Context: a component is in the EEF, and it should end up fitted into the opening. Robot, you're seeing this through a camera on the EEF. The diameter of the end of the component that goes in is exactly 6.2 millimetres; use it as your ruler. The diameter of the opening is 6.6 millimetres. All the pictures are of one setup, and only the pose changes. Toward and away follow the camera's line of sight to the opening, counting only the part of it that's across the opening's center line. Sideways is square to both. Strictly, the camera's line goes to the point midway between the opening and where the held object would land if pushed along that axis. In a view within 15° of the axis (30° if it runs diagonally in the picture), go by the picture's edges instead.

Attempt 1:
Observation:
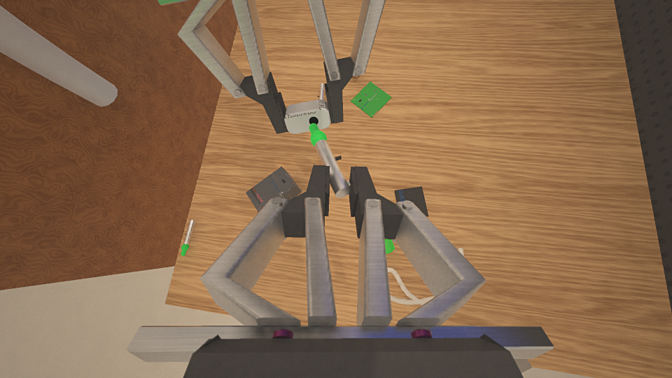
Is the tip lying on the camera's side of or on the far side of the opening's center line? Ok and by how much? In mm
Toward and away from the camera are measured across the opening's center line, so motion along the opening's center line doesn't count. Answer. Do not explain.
far side, 1.3 mm
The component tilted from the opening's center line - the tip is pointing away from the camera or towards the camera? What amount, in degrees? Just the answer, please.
towards, 13°
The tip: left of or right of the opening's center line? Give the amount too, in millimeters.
left, 0.8 mm
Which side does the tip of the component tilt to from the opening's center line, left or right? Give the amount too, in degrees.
left, 16°
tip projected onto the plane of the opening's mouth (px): (312, 122)
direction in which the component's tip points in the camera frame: [-0.35, -0.78, 0.52]

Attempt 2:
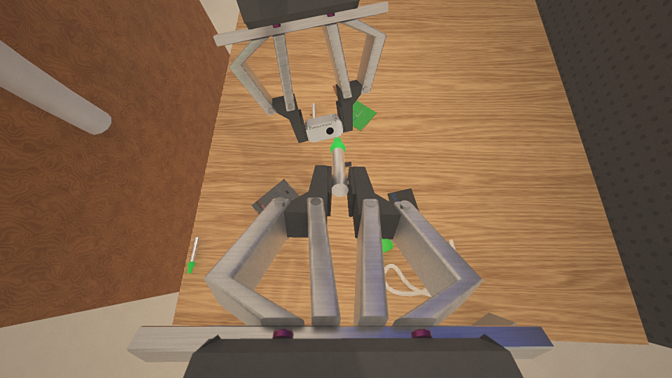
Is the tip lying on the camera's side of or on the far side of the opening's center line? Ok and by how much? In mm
camera's side, 5.1 mm
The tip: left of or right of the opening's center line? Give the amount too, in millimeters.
right, 2.3 mm
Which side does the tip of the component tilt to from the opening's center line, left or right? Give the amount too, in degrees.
right, 10°
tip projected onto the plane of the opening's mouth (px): (330, 124)
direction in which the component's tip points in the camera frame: [-0.02, -0.63, 0.77]
